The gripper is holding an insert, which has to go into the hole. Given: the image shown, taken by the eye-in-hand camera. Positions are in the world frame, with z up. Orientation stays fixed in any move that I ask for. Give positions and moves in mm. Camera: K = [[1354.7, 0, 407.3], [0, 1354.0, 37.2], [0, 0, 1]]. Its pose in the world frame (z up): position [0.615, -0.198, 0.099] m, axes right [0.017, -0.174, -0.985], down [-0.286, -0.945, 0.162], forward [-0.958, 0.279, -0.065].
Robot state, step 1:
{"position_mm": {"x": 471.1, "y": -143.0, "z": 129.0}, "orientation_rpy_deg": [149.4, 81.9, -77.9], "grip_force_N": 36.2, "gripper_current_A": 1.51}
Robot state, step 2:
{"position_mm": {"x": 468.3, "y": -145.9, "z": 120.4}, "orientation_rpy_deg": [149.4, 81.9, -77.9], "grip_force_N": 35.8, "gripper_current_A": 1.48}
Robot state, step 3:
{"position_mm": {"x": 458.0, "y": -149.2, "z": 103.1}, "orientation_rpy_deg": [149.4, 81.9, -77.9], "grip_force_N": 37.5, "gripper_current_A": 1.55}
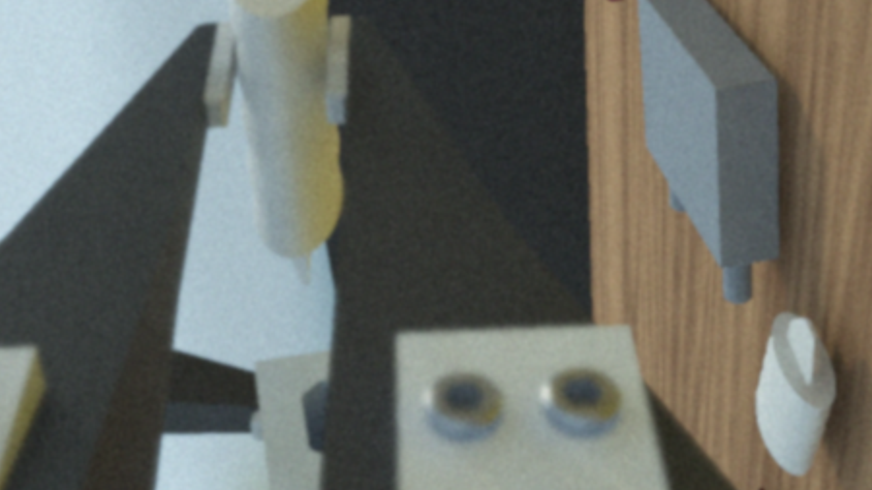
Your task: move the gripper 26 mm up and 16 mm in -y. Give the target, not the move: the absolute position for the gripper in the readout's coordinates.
{"x": 458.0, "y": -165.2, "z": 129.1}
